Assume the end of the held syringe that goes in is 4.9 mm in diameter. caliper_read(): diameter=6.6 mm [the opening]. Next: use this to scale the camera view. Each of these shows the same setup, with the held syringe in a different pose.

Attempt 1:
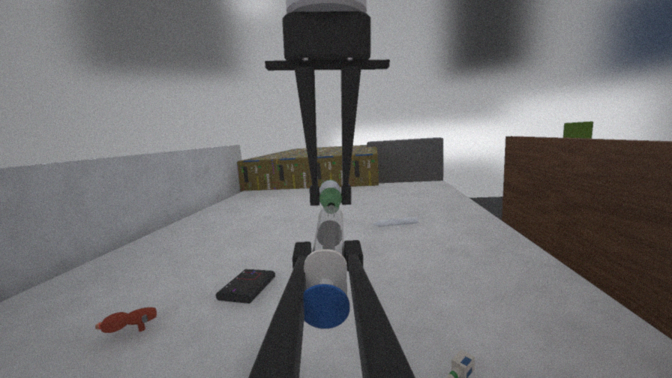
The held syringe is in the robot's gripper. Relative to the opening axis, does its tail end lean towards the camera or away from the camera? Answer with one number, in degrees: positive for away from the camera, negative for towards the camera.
4

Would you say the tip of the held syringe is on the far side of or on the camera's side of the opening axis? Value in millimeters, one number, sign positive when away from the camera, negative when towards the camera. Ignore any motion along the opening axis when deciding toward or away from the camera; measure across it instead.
-3

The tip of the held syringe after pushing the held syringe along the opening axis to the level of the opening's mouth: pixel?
(331, 202)

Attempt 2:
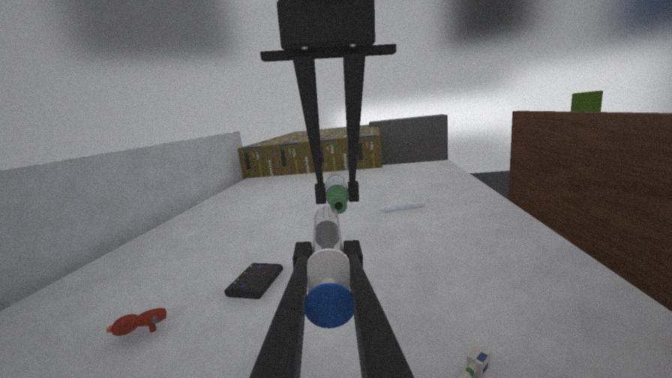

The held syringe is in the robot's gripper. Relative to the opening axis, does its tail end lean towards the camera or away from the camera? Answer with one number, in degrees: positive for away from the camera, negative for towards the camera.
0

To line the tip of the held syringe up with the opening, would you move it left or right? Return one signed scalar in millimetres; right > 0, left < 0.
10

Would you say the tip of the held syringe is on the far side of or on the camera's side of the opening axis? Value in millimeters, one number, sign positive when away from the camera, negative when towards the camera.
0

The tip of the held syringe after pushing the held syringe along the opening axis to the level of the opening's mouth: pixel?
(326, 207)

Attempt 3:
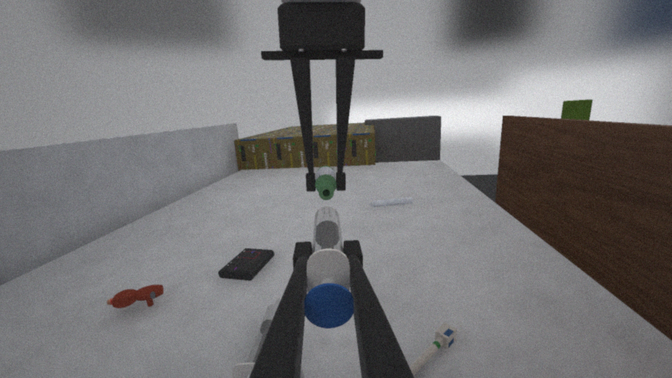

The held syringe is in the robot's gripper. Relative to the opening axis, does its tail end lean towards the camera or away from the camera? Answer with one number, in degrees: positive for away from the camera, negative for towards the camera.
-1

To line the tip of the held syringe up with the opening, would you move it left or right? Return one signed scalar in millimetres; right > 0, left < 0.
0

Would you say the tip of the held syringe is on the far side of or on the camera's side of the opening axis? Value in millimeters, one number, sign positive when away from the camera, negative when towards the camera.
2

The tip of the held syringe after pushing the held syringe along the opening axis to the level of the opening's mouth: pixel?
(326, 195)
